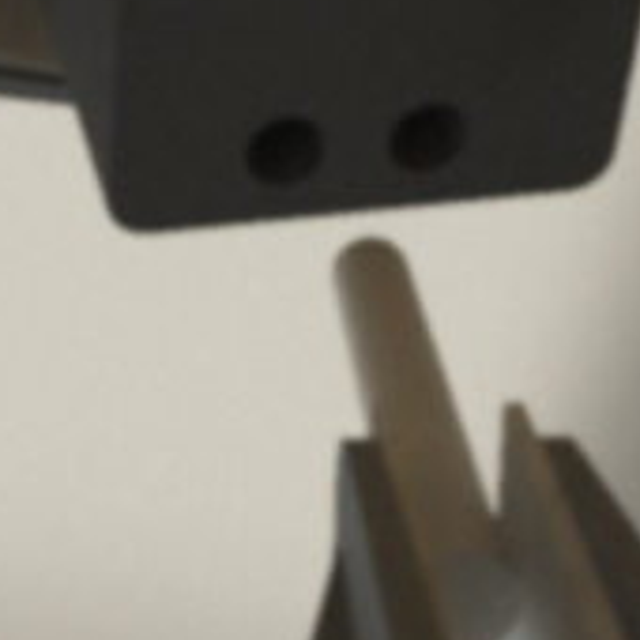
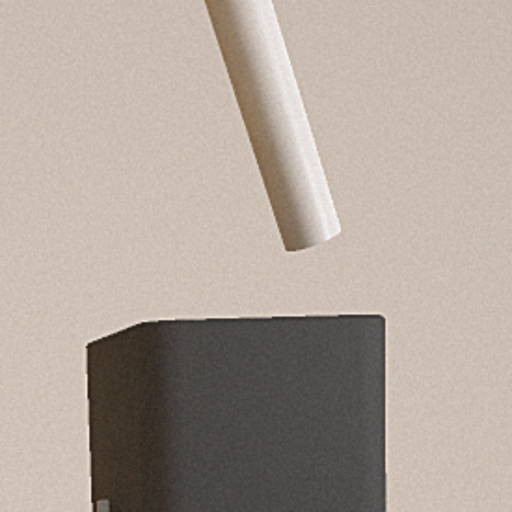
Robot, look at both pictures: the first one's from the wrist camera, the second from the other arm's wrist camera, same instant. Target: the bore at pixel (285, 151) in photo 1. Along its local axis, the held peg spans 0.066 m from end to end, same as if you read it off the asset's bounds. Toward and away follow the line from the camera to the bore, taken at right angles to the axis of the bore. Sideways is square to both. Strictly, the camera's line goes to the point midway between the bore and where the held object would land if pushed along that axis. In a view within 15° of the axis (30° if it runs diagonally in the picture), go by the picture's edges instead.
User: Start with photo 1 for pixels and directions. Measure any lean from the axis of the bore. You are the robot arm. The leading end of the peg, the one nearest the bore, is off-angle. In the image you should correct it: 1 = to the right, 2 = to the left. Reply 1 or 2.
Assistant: 2
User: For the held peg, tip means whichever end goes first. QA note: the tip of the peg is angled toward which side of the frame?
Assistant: Right
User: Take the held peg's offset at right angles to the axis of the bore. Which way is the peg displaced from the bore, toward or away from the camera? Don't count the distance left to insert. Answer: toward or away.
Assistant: away
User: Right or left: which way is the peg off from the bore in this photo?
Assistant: It's off to the right.
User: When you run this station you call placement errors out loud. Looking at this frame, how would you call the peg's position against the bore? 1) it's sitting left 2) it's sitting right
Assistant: 2
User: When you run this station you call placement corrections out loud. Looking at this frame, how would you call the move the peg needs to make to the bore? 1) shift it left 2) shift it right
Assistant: 1
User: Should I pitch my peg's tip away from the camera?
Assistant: No.
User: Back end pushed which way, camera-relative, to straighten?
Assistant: Away from the camera.
